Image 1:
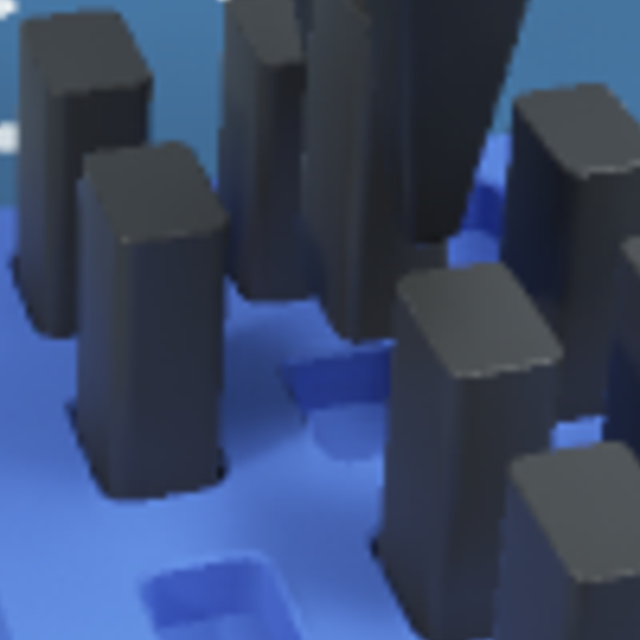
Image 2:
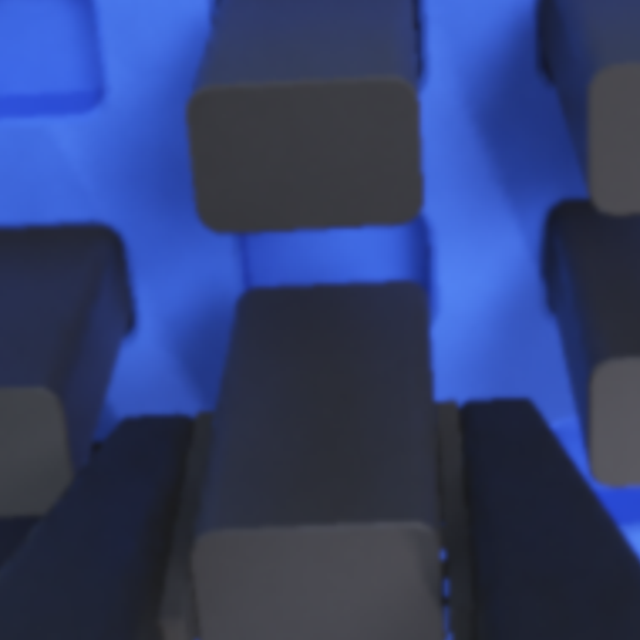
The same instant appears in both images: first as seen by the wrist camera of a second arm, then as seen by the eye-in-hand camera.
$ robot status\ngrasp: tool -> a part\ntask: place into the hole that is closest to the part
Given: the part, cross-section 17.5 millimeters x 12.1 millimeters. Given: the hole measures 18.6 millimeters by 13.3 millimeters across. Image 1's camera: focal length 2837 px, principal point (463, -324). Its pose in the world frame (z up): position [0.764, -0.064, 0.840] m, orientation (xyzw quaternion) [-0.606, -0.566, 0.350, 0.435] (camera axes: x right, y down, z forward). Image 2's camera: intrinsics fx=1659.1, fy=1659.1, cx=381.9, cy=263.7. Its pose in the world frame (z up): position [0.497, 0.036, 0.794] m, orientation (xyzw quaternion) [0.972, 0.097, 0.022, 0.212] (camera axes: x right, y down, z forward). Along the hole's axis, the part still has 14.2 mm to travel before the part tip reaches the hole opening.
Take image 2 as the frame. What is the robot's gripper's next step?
It's lined up and straight, so push it straight in.
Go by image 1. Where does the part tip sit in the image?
(368, 293)
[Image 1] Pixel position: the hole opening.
(361, 400)
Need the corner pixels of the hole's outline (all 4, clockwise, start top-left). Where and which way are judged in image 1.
(278, 361), (389, 342), (446, 441), (331, 462)
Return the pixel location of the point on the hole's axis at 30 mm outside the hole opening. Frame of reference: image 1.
(376, 167)
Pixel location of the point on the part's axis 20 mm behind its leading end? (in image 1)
(378, 134)
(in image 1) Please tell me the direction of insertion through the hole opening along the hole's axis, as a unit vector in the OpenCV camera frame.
[-0.07, 0.92, 0.38]
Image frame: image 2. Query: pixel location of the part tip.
(335, 342)
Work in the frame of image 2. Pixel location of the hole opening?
(336, 275)
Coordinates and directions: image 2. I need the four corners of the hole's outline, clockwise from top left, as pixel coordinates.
(236, 218), (428, 208), (434, 331), (248, 340)
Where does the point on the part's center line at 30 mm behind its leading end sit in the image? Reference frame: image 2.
(323, 528)
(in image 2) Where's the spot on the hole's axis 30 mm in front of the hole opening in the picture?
(328, 430)
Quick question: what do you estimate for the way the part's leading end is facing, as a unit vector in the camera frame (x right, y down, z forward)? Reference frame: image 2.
[0.00, -0.42, 0.91]
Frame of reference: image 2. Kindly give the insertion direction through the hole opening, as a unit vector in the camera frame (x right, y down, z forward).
[0.00, -0.42, 0.91]
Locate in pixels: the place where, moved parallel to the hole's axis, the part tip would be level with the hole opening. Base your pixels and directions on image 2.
(338, 275)
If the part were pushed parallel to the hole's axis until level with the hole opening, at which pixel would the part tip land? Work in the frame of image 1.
(361, 401)
